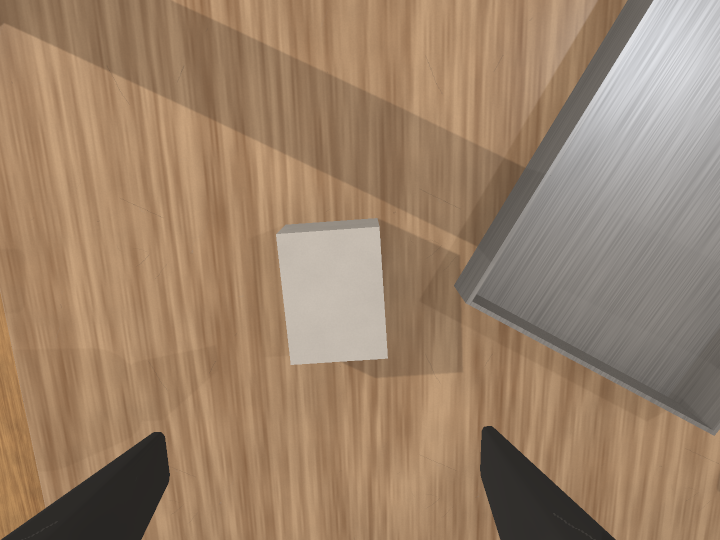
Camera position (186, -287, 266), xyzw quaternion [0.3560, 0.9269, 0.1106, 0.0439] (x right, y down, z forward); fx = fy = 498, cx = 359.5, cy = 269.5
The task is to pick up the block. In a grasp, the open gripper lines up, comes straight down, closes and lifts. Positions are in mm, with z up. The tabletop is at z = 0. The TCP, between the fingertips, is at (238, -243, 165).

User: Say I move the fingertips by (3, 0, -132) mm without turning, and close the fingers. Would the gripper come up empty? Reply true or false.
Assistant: true
